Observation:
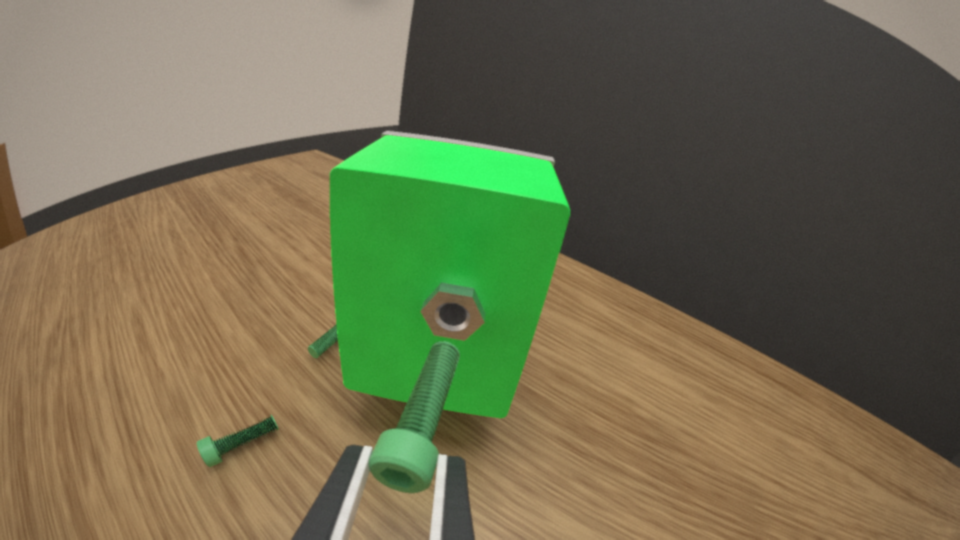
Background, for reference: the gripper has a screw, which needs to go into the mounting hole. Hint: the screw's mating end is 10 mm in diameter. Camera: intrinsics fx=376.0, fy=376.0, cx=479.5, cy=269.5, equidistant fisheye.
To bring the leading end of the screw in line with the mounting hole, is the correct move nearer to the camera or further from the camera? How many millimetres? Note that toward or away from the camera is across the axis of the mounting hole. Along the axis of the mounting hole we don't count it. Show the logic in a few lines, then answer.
Tip at (445, 352), mounting hole at (452, 317)
Gap along the axis ≈ 20.1 mm
Pushed straight in, it lands at (453, 315)
Its miss has a component of 2.1 px nearer to the camera
Scale that way ≈ 2.15 px/mm
Offset = 2.1 / 2.15 = 1.0 mm
=> 1.0 mm further
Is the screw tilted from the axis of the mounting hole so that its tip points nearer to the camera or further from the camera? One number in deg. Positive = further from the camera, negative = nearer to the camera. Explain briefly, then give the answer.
Tip at (445, 352)
30 mm back along its center line: (418, 422)
If it were straight, that would be at (429, 428)
The difference has a component of 2.3 px nearer to the camera
At about 2.09 px/mm, that's 2.3 / 2.09 = 1.1 mm
Its tail end leans asin(1.1 / 30) = 2° that way, so its tip points further from the camera
=> +2
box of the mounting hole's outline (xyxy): [438, 305, 466, 328]
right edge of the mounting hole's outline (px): (466, 320)
